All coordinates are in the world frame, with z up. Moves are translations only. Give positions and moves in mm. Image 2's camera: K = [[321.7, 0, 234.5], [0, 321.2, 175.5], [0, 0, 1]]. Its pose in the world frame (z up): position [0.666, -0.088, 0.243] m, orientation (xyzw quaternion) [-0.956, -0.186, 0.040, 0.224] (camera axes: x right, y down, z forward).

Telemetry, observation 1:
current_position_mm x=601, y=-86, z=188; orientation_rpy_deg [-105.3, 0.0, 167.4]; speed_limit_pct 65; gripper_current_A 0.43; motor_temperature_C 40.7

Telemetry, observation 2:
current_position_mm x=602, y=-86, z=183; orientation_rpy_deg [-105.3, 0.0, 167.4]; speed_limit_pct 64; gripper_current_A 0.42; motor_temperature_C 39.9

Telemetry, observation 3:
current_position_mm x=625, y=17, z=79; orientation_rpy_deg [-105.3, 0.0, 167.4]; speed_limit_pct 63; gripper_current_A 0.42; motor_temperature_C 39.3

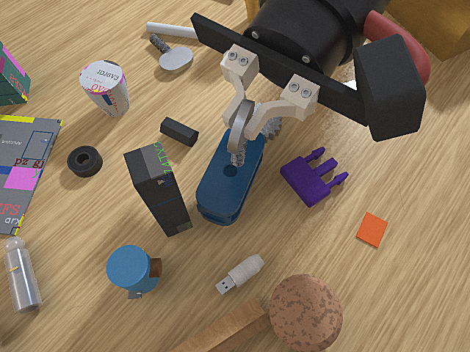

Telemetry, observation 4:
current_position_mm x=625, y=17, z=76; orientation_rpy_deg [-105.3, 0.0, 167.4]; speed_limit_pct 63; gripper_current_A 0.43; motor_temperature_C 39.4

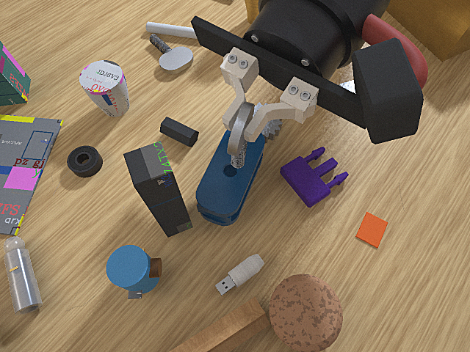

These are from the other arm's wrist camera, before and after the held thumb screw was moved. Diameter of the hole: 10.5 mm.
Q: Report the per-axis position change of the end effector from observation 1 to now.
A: x=24, y=103, z=-112
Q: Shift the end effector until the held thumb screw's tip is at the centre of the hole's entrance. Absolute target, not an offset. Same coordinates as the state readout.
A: x=621, y=14, z=67
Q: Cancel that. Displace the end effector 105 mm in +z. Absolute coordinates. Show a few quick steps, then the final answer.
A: Now at x=625, y=17, z=76
Move by x=0, y=0, z=105
x: 625 + 0 = 625
y: 17 + 0 = 17
z: 76 + 105 = 181
Answer: x=625, y=17, z=181
